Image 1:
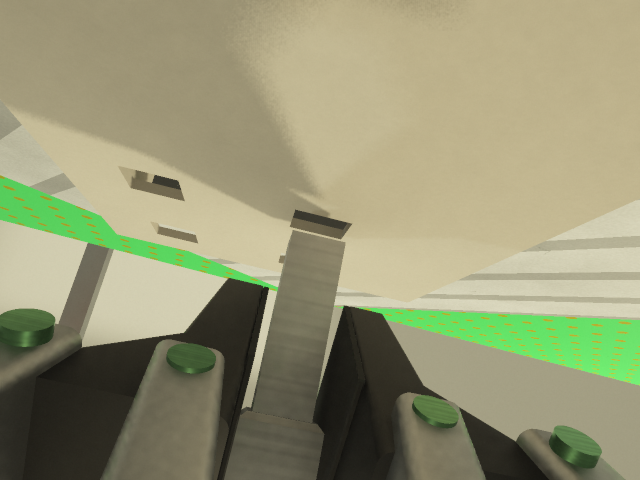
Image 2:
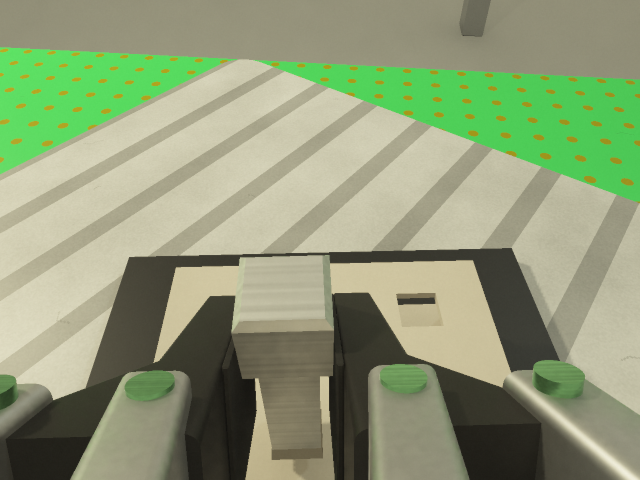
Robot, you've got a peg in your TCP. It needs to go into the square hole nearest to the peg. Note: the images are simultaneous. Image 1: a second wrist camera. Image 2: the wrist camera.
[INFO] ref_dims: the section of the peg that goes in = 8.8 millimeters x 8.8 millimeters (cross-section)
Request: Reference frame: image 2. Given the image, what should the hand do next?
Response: It's lined up and straight, so guide it straight in.
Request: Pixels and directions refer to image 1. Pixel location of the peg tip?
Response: (315, 243)
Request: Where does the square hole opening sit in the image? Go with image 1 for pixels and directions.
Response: (319, 225)
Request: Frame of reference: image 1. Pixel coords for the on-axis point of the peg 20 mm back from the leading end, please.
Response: (290, 363)
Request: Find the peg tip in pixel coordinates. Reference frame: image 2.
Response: (296, 425)
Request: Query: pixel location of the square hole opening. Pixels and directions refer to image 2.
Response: (297, 433)
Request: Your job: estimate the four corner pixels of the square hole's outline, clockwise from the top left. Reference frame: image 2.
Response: (273, 410), (321, 409), (323, 458), (271, 460)
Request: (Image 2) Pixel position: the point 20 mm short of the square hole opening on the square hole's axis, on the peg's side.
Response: (293, 381)
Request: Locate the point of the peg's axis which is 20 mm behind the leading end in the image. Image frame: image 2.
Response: (291, 370)
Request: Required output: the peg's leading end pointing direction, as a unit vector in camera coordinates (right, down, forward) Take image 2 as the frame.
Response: [0.01, 0.70, 0.71]
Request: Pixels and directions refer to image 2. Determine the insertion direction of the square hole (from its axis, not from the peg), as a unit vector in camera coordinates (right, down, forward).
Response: [0.00, 0.70, 0.71]
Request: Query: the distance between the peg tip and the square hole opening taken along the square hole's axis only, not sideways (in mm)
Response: 3
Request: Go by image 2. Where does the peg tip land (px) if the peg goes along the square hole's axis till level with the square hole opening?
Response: (297, 432)
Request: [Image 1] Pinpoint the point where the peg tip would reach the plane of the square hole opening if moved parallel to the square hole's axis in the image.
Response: (319, 225)
